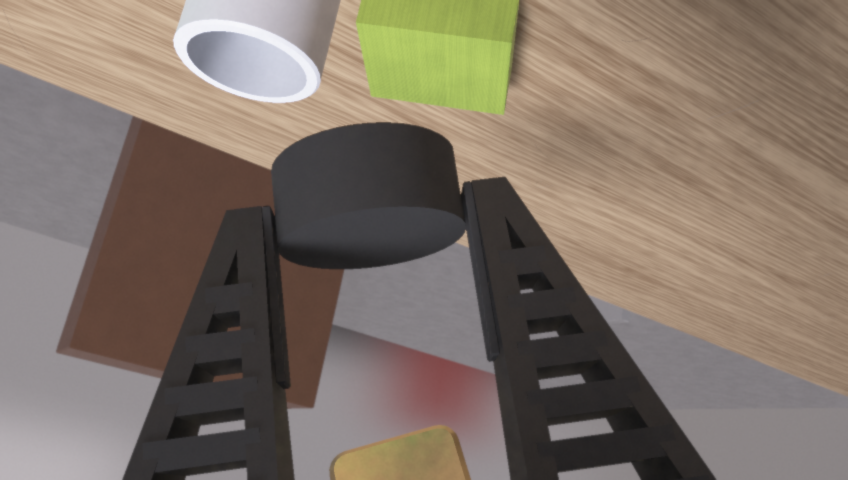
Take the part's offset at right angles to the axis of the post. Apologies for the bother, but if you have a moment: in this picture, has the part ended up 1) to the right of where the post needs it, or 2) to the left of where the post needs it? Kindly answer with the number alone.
1
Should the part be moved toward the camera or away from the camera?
toward the camera
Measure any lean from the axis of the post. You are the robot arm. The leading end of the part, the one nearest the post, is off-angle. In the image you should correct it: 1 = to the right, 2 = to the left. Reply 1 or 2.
1
